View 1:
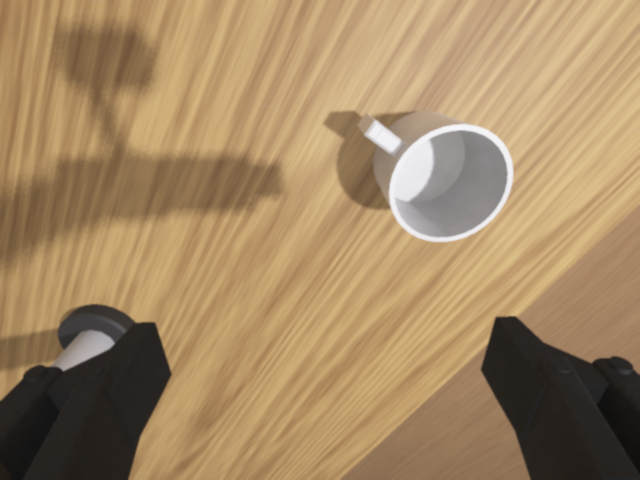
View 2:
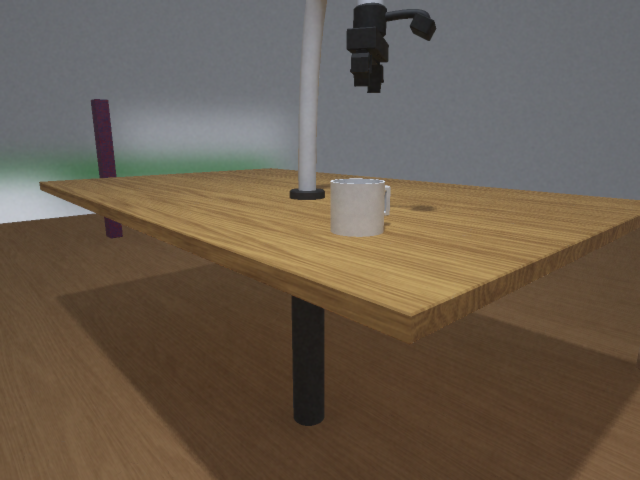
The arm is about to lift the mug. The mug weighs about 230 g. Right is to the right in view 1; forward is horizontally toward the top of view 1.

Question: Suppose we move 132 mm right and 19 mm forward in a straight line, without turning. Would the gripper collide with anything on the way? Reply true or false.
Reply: false
